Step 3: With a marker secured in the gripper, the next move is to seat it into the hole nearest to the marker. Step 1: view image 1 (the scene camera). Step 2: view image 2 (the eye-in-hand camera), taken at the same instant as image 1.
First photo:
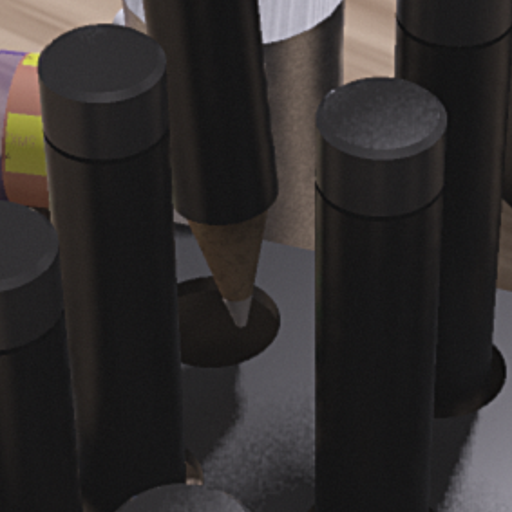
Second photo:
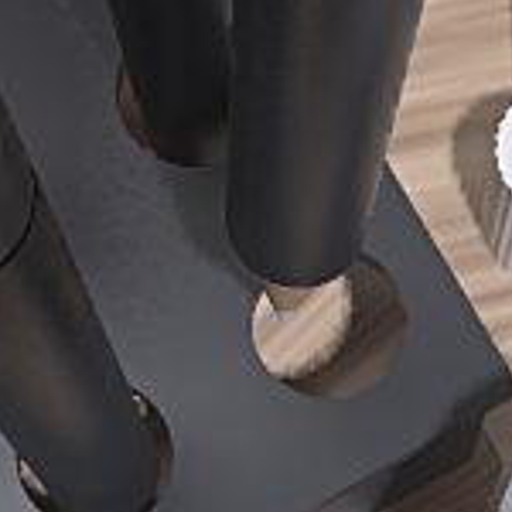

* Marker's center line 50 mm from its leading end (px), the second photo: [311, 115]
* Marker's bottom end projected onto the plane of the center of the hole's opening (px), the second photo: [283, 325]
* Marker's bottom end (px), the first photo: [241, 323]
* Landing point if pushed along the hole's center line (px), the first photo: [241, 339]
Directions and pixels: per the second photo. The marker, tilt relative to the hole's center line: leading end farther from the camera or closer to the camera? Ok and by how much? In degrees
0°
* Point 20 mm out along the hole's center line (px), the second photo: [327, 258]
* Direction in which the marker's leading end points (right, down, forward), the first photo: [0.06, 0.78, 0.62]
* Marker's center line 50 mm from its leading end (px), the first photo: [210, 81]
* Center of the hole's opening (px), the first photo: [212, 321]
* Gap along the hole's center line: 3.7 mm
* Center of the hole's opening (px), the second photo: [329, 321]
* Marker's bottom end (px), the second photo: [282, 314]
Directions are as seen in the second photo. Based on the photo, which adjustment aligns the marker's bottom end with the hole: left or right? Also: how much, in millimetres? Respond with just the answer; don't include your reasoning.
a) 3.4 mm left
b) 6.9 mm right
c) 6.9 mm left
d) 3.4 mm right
b
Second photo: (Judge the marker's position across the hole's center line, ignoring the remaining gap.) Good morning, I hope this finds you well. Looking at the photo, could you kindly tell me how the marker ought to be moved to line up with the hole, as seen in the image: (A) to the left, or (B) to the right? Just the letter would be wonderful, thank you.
B
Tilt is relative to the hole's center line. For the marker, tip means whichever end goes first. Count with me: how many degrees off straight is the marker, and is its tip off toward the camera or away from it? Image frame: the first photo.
5 degrees, toward the camera.
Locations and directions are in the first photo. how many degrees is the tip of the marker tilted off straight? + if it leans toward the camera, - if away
+5°
